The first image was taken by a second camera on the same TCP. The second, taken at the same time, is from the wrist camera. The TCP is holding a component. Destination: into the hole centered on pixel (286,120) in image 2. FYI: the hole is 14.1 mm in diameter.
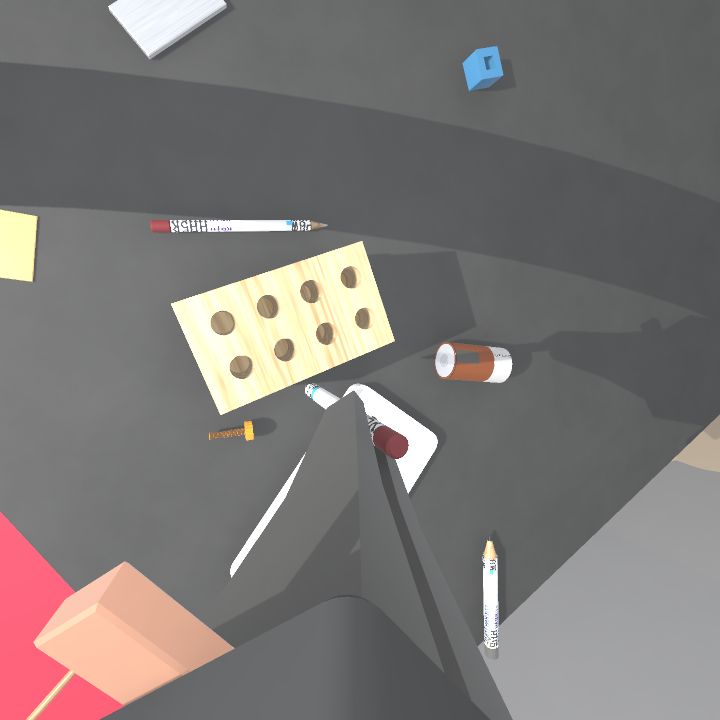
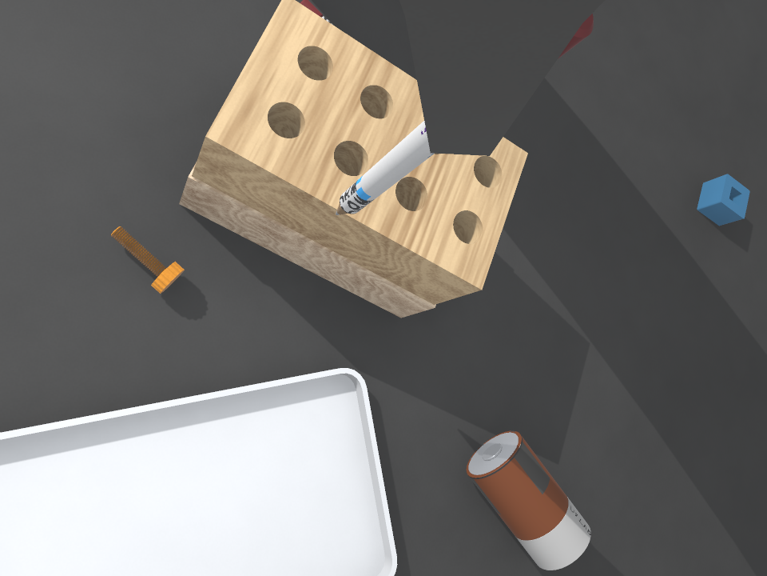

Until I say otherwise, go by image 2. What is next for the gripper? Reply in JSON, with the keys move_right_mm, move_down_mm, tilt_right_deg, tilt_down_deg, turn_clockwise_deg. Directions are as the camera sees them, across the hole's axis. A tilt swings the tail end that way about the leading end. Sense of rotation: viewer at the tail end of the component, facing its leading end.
{"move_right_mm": -18.6, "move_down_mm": -34.5, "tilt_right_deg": 0, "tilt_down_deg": 0, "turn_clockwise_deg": 0}
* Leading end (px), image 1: [306, 386]
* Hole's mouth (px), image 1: [242, 367]
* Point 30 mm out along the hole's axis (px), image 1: [246, 373]
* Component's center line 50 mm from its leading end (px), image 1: [329, 401]
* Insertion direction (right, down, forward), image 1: [-0.35, -0.09, 0.93]
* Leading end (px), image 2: [336, 214]
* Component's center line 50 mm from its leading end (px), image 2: [394, 165]
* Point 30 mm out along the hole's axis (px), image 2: [310, 80]
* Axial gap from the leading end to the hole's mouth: 4.0 mm
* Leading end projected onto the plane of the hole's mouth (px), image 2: [333, 217]
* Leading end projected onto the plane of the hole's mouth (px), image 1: [304, 385]

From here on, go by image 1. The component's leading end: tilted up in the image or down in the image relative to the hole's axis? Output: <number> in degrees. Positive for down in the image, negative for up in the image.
0
